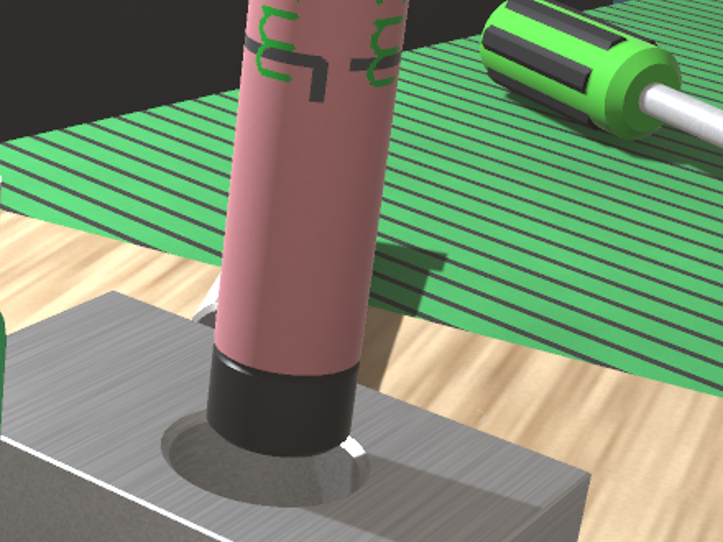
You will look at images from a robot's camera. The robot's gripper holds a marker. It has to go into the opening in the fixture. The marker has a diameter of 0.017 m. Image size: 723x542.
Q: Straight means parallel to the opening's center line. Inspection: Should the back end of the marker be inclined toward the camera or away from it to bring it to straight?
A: The back end should be inclined 2° toward the camera.
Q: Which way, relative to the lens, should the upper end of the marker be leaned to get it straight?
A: Toward the lens
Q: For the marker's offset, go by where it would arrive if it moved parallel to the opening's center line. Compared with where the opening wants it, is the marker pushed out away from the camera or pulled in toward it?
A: Pulled in
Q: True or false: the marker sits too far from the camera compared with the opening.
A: False
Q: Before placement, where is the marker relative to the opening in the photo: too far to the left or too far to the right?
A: It's too far to the right.
